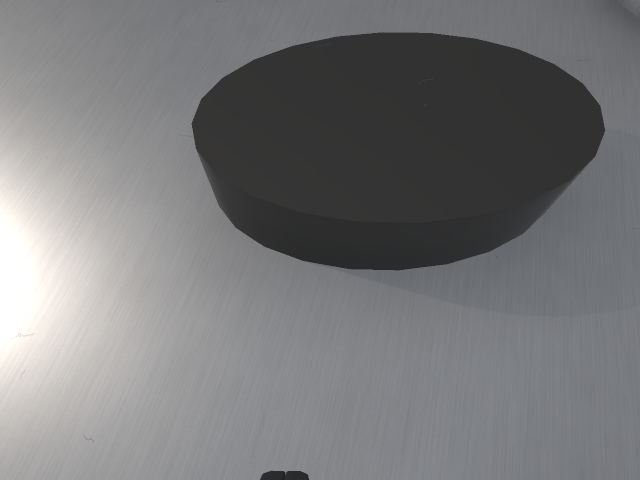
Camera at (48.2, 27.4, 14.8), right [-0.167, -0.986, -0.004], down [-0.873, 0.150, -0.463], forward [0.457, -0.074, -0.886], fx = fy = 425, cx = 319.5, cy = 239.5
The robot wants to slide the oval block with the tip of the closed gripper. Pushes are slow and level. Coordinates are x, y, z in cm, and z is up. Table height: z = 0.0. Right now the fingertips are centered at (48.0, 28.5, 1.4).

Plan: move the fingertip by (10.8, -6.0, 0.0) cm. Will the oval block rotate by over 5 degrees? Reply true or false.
false
